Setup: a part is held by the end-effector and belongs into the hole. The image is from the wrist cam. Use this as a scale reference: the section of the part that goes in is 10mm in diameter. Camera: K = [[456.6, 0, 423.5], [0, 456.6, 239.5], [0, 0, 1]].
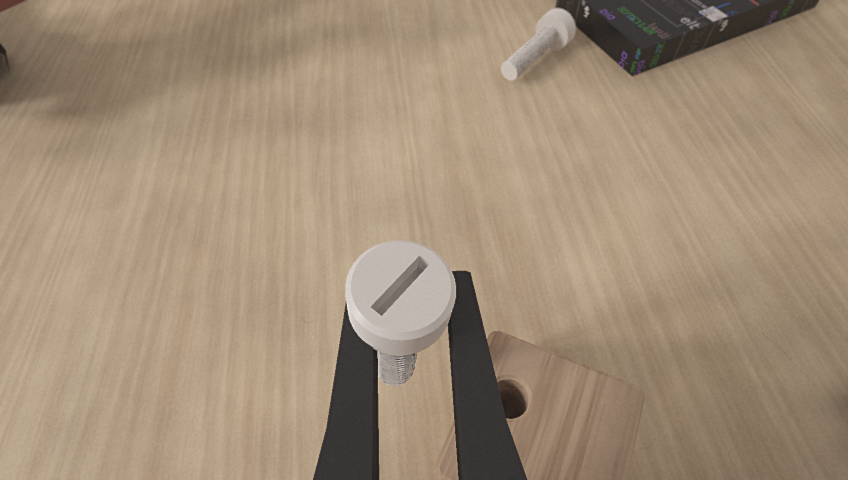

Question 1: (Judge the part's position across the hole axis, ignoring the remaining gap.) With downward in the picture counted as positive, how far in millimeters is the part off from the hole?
-5.3 mm
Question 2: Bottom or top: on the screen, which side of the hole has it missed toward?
top
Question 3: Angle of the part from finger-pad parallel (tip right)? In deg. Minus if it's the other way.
-4
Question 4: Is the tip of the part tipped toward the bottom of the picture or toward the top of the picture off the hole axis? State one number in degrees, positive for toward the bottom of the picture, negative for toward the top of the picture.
0
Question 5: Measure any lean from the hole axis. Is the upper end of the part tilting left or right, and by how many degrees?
Right, 9 degrees
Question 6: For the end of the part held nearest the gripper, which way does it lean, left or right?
right
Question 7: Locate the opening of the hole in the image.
[509, 397]
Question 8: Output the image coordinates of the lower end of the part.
[394, 367]
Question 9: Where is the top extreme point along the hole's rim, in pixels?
[507, 378]
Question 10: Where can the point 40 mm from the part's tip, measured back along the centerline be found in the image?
[400, 300]
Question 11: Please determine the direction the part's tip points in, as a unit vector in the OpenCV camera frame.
[-0.08, 0.54, 0.84]
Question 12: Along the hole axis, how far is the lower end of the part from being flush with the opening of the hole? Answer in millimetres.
Hard to tell from nearly end-on: about 0 to 14 mm. A side view would help.
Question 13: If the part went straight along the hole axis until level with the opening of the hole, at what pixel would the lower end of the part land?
[400, 379]
